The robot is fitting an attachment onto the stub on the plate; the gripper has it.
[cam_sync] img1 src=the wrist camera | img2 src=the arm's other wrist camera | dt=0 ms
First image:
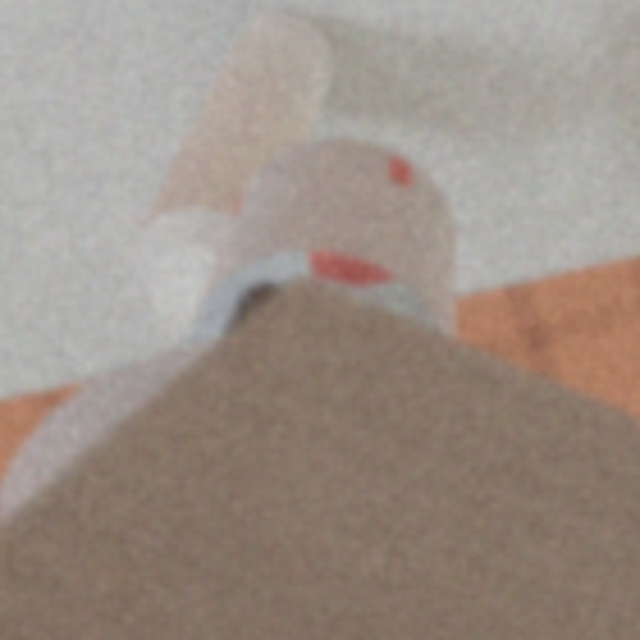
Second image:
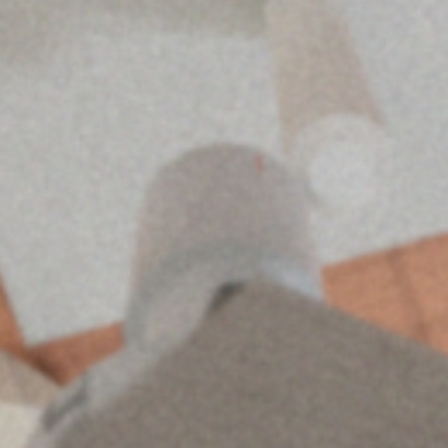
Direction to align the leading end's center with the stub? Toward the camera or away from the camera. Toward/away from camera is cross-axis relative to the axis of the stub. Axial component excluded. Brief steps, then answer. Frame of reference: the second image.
The second image: leading end at (224, 224), stub at (343, 174)
The first image: leading end at (343, 245), stub at (191, 285)
Let g be the gap along the axis, d the offset away from the second image's camera, and s the offset to the right in the second image
s ≈ -11.0 mm
In the second image it looks 1.8 mm out along the axis: 0.36 g + 0.93 d + 0.11 s = 1.8
In the first image it looks -6.2 mm out along the axis: 0.39 g - 0.81 d + 0.43 s = -6.2
Solving: g = 1.6 mm, d = 2.6 mm
So: Toward
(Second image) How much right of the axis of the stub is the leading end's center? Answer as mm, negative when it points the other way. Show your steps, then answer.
Leading end at (224, 224), stub at (343, 174)
Gap along the axis ≈ 1.7 mm
Pushed straight on, it lands at (224, 217)
Its miss has a component of 123.6 px left
Scale that way ≈ 11.24 px/mm
Offset = 123.6 / 11.24 = 11.0 mm
So: -11.0
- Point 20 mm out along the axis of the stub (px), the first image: (142, 408)
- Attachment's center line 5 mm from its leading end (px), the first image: (337, 272)
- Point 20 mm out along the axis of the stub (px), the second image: (364, 266)
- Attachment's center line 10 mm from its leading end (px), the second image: (224, 271)
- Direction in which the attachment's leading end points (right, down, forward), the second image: [-0.06, -0.37, 0.93]
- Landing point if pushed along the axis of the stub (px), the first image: (345, 236)
